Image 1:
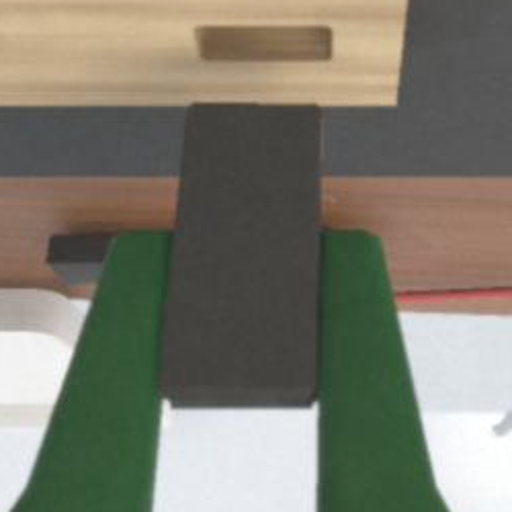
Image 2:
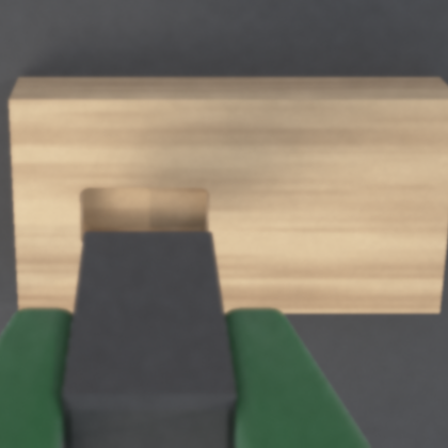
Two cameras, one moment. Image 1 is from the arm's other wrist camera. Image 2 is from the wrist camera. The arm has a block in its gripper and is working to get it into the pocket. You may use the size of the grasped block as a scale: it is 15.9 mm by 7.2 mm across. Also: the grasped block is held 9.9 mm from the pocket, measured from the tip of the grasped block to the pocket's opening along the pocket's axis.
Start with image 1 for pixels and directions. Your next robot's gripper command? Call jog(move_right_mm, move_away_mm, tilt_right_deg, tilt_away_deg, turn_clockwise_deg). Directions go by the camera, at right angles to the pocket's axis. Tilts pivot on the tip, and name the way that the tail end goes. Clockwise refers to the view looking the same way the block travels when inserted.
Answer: jog(0.5, 0.0, 0, 0, 0)
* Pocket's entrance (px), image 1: [264, 44]
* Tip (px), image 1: [256, 113]
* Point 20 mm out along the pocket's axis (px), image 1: [256, 191]
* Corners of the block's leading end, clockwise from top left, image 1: [192, 101], [317, 101], [318, 124], [199, 124]
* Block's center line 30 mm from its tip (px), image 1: [240, 369]
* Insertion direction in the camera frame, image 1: [0.00, -0.85, 0.52]
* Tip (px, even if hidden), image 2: [148, 253]
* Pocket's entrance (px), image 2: [144, 217]
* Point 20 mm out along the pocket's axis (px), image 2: [143, 296]
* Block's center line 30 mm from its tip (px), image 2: [149, 410]
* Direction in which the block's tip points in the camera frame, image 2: [0.00, -0.29, 0.96]
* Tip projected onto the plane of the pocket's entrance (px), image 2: [148, 218]
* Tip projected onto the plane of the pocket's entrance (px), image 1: [260, 43]
